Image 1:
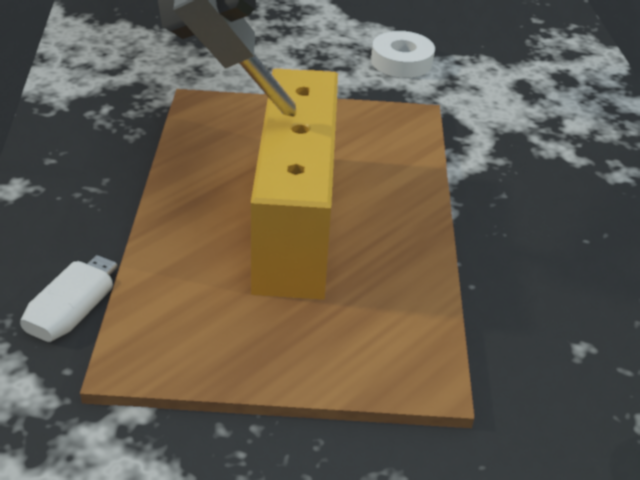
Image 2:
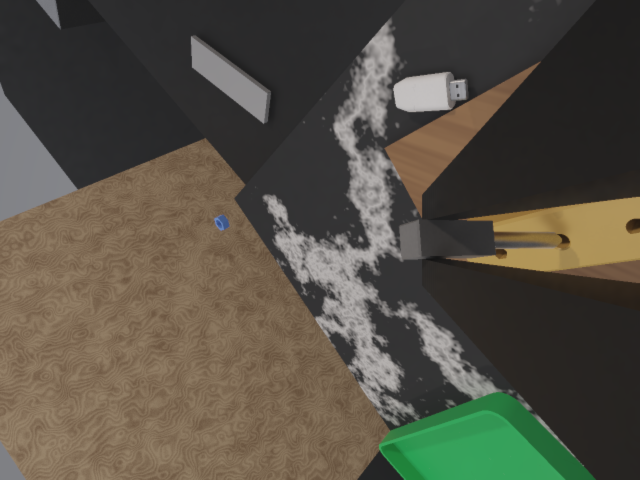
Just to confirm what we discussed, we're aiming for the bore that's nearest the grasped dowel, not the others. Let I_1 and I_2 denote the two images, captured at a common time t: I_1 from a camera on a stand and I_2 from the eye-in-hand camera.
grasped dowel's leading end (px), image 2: (559, 240)
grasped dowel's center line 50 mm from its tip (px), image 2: (422, 240)
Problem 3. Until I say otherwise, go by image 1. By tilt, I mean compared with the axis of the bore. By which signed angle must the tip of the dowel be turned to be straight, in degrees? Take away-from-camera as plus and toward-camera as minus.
-15°
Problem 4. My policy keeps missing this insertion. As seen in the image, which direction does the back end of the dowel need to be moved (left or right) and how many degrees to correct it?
Right, 31 degrees
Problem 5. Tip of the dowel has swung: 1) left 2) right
2
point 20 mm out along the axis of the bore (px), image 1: (302, 70)
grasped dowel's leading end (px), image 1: (293, 114)
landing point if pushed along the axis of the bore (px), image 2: (563, 234)
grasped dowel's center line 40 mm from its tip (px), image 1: (219, 26)
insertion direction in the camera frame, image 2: [0.67, -0.48, 0.57]
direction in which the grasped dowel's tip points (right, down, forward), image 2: [0.94, 0.00, 0.33]
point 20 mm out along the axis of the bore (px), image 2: (536, 274)
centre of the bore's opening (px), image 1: (300, 128)
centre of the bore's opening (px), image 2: (559, 241)
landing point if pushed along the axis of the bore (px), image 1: (293, 124)
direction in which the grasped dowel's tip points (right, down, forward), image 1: [0.48, 0.50, 0.72]
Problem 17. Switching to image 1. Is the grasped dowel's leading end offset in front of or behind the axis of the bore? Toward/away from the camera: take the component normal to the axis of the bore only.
behind
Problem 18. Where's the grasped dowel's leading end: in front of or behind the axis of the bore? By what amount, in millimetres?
behind, 2.0 mm
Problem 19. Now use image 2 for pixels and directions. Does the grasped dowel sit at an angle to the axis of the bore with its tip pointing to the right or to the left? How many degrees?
right, 33 deg
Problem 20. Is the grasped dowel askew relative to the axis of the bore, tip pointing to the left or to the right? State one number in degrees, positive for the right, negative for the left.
+33
